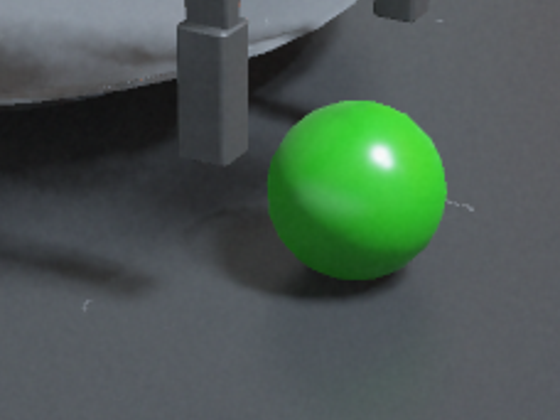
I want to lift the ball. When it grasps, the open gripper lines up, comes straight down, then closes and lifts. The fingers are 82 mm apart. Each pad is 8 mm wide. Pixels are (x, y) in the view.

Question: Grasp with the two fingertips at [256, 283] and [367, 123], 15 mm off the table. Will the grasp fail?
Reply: No.
